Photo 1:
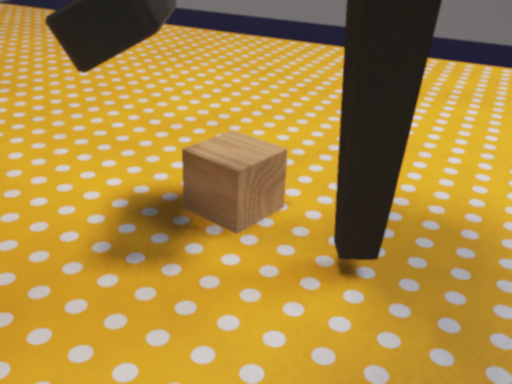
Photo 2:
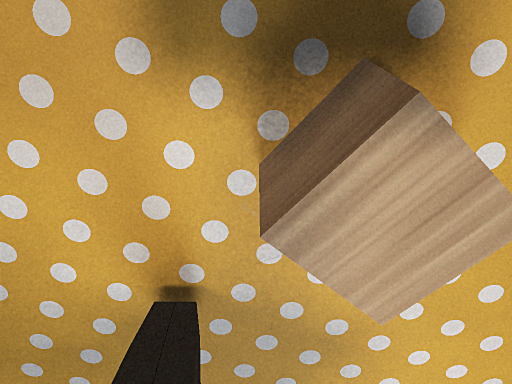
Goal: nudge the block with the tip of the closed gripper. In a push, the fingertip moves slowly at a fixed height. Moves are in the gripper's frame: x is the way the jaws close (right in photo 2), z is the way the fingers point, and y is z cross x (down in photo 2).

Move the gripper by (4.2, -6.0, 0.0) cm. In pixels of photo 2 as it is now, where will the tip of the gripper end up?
(317, 157)

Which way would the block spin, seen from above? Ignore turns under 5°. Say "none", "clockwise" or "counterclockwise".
clockwise
